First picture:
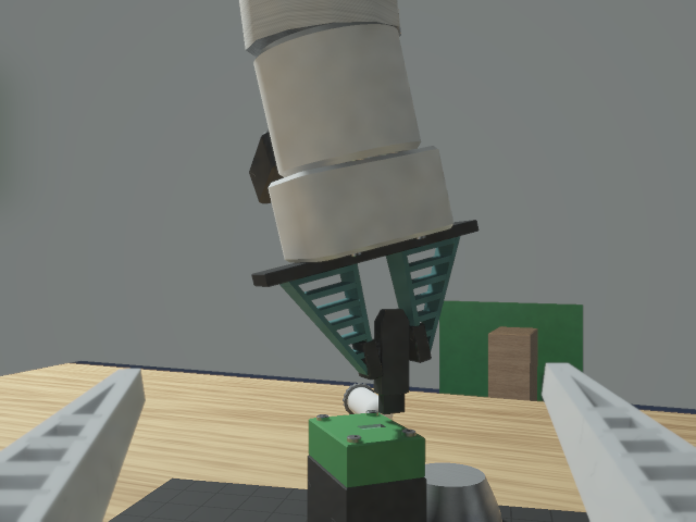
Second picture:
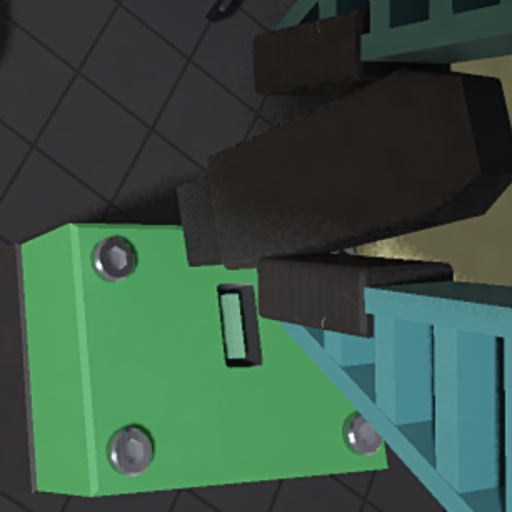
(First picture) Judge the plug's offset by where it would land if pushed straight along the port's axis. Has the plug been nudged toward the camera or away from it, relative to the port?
Away from it

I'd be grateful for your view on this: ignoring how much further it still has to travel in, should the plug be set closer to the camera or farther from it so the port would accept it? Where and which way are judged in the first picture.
closer

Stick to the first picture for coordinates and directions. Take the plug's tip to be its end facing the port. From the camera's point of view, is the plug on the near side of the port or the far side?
The far side.

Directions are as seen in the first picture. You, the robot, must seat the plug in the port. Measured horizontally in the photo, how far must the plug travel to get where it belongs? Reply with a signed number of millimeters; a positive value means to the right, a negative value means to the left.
-9 mm

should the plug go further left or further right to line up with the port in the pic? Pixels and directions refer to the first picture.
further left
